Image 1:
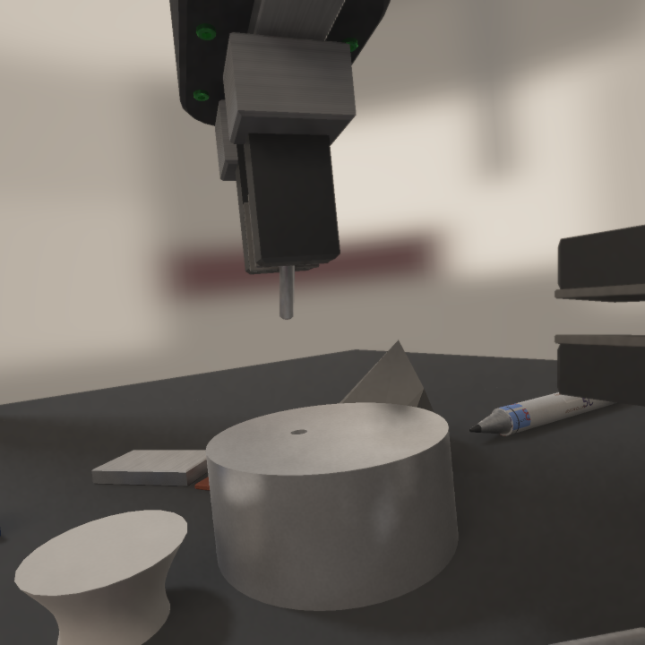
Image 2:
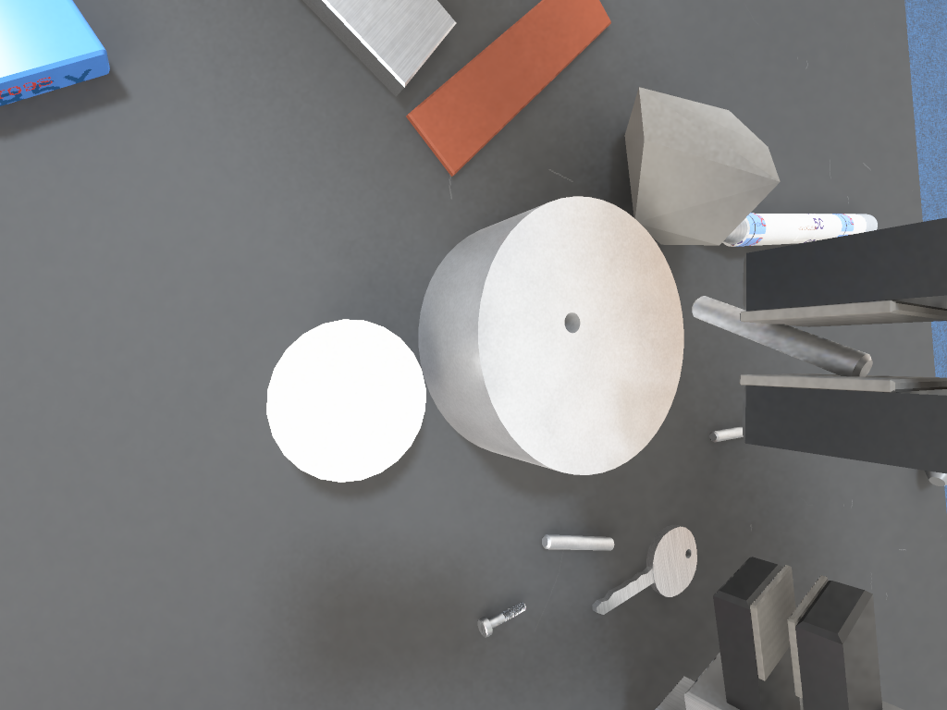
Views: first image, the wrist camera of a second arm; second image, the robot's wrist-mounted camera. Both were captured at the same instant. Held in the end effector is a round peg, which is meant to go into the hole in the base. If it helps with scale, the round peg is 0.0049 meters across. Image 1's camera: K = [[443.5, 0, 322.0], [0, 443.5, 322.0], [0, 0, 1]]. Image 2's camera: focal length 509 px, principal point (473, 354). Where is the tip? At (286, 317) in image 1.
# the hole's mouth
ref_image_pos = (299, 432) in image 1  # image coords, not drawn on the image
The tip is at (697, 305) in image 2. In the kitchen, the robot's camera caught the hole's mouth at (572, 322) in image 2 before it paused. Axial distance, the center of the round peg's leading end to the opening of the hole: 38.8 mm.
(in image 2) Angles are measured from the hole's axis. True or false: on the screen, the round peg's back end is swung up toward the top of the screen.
False

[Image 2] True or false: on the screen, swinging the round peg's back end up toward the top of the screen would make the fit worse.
False

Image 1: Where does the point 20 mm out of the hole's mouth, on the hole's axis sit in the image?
(293, 373)

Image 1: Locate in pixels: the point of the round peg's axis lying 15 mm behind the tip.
(287, 275)

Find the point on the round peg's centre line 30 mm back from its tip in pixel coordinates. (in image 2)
(847, 362)

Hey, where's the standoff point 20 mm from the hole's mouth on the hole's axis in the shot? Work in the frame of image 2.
(628, 318)

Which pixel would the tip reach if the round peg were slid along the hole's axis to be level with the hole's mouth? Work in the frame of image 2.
(572, 317)

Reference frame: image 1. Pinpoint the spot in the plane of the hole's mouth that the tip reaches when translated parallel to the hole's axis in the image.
(297, 431)

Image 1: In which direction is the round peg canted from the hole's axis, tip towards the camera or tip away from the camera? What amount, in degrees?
away, 22°

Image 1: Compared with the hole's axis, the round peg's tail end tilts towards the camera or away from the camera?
towards
